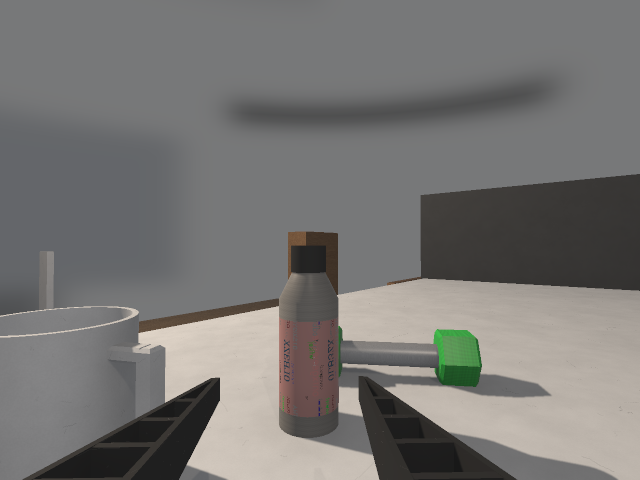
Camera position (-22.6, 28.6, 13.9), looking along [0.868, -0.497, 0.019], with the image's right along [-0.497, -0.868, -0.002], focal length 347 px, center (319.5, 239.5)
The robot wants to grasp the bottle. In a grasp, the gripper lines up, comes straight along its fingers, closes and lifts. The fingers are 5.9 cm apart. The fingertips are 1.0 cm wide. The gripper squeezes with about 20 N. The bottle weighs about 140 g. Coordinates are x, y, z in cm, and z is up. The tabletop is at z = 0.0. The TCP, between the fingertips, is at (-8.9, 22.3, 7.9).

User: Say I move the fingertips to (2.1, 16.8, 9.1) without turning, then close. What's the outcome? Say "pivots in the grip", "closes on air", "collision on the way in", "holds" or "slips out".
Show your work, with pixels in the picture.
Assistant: Open fingertips: (256, 308) and (331, 307)
Their height above the table: 9.1 cm
Way in: a finger hits the bottle at (332, 315).
Answer: collision on the way in
